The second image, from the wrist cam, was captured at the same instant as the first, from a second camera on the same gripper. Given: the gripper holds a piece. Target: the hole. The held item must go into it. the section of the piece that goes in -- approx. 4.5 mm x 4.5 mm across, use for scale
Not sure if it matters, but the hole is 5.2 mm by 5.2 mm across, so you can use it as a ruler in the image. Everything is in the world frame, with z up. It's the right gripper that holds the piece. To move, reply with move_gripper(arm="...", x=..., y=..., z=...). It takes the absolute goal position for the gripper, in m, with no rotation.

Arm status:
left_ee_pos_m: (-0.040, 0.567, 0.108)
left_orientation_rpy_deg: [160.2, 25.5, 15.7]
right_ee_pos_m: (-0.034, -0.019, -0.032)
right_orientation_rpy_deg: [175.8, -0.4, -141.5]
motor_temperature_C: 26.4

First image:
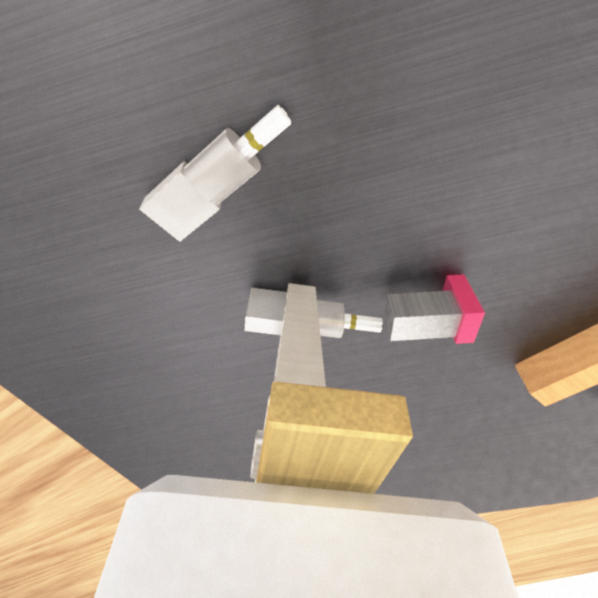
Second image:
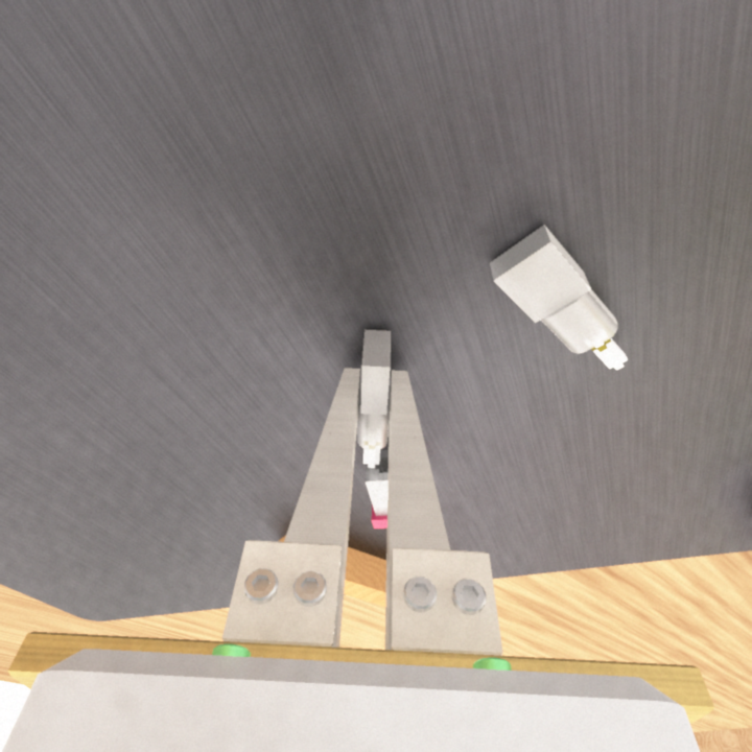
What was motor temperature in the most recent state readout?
26.4 C

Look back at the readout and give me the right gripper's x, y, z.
(-0.034, -0.019, -0.032)

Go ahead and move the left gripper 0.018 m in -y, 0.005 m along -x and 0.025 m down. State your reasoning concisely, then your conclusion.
Now at (-0.040, 0.567, 0.108)
Move by (-0.005, -0.018, -0.025)
x: -0.040 - 0.005 = -0.045
y: 0.567 - 0.018 = 0.549
z: 0.108 - 0.025 = 0.083
=> move_gripper(arm="left", x=-0.045, y=0.549, z=0.083)
